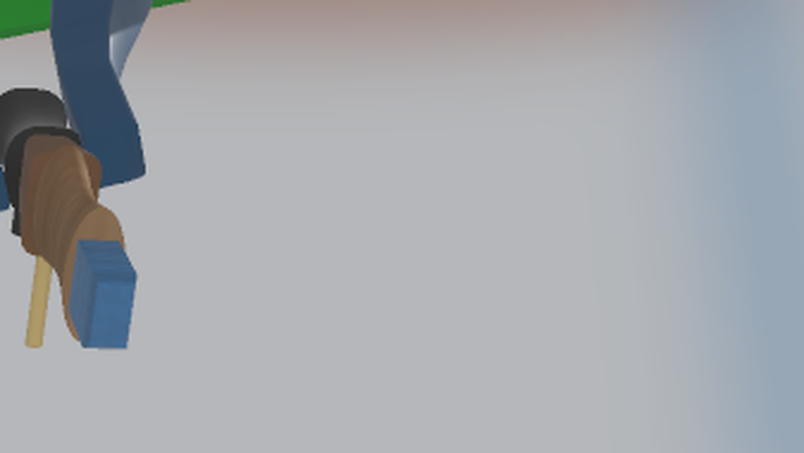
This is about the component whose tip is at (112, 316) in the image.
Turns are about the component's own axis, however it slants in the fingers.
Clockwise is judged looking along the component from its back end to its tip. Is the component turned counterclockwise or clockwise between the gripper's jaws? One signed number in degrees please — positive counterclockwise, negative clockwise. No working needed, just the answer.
18
